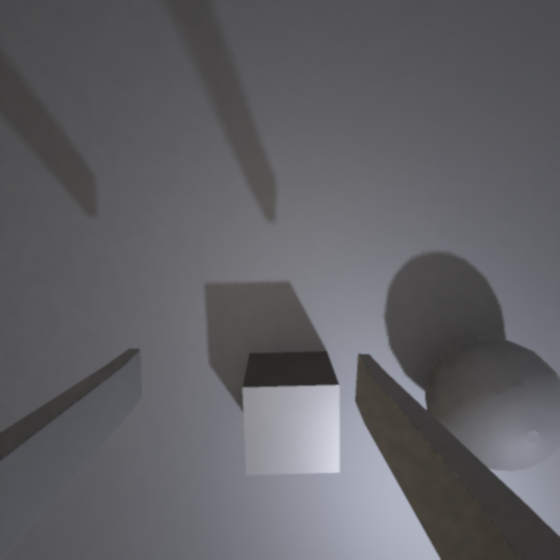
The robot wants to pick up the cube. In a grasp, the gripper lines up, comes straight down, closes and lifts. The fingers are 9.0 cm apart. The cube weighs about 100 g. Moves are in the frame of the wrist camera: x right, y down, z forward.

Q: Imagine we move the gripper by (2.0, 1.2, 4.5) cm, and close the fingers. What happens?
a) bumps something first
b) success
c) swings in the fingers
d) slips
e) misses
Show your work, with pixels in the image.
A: Open fingertips: (208, 376) and (377, 379)
Their height above the table: 3.5 cm
Way in: clear.
The fingers overlap it by 1.3 cm from their tips.
Width at the pads: 4.8 cm
Once gripped, the pads press on it head-on.
Weight: about 100 g
Center of mass: (290, 407), 2.1 cm horizontally from the middle of where it's gripped
The pads can hold that.
Answer: b

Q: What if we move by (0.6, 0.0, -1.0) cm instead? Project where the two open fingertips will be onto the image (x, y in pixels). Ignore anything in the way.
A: (146, 379) and (375, 384)

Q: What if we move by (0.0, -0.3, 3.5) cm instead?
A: (165, 350) and (342, 354)

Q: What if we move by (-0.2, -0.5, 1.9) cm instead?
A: (151, 353) and (344, 357)

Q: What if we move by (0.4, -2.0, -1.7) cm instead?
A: (135, 331) and (375, 337)

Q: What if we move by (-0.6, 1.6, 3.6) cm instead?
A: (155, 388) and (331, 392)

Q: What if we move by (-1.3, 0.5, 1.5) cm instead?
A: (124, 377) and (322, 381)

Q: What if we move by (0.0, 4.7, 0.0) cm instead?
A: (141, 486) and (356, 490)
